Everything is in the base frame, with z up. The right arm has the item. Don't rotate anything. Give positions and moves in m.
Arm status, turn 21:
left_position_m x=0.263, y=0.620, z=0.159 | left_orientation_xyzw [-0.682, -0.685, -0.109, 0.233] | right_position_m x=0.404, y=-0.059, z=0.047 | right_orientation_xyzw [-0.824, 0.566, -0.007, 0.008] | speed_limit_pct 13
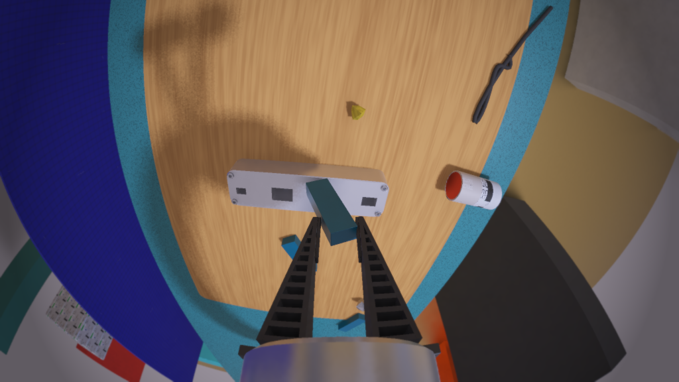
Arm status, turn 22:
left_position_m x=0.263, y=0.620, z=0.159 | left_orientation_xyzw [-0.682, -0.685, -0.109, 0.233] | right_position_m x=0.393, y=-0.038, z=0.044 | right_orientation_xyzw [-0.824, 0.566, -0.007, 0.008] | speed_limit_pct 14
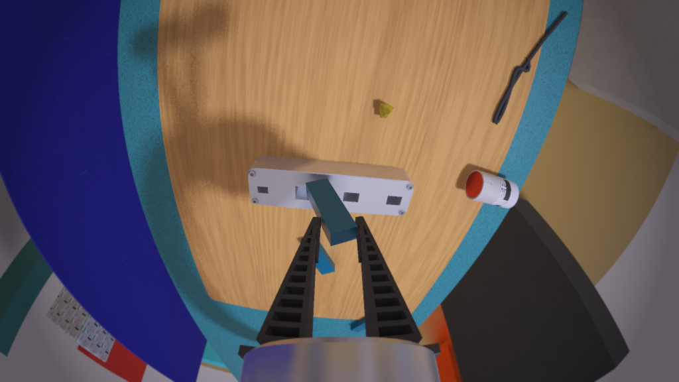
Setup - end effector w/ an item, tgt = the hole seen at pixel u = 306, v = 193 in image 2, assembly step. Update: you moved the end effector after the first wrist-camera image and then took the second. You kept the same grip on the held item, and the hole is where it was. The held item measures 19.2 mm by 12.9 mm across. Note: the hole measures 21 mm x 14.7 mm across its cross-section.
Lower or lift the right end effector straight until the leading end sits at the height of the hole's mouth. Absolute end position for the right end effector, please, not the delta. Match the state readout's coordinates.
x=0.393, y=-0.038, z=0.032
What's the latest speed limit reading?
14%
